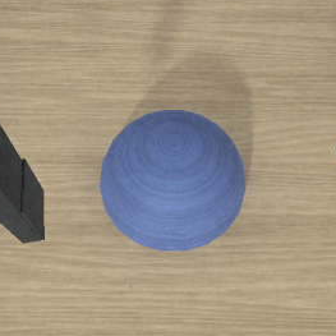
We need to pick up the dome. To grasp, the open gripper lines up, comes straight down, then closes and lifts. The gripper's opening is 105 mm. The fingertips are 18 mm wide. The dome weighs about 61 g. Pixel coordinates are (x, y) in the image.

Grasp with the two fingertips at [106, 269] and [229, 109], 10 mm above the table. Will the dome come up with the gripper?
Yes
